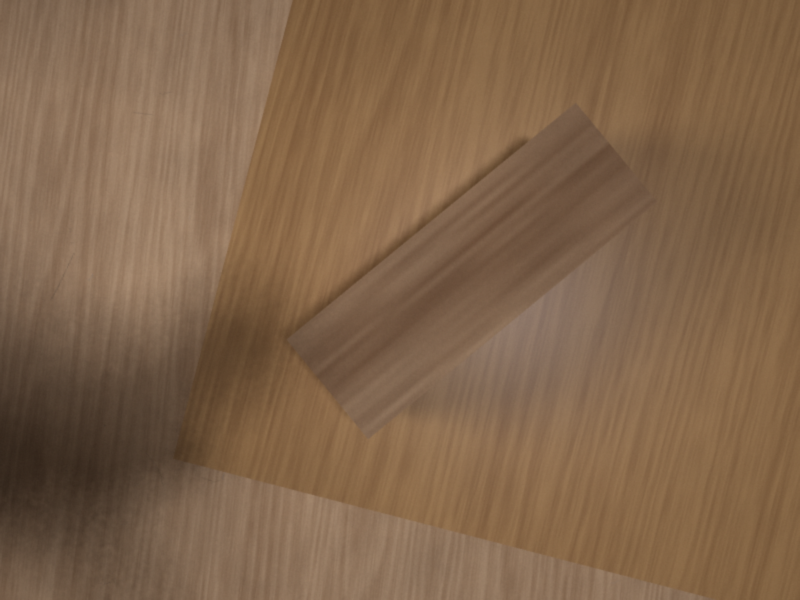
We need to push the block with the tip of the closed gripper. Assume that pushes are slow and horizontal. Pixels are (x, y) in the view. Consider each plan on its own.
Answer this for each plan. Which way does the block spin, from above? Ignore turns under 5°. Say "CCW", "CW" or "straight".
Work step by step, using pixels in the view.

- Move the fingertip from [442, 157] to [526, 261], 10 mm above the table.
Center of mass: [464, 274]
Looking along the push, its line passes 20 mm left of the center of mass.
Pushing on the left turns it clockwise.
Answer: CW

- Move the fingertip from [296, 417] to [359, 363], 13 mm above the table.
Center of mass: [464, 274]
The line of the push goes through the center of mass.
That leaves almost no lever to turn it.
Answer: straight

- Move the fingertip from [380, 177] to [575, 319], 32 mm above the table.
Center of mass: [464, 274]
Looking along the push, its line passes 7 mm left of the center of mass.
Pushing on the left turns it clockwise.
Answer: CW

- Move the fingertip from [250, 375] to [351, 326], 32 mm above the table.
Center of mass: [464, 274]
Looking along the push, its line passes 1 mm left of the center of mass.
That leaves almost no lever to turn it.
Answer: straight

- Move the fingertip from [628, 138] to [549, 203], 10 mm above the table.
Center of mass: [464, 274]
The line of the push goes through the center of mass.
That leaves almost no lever to turn it.
Answer: straight
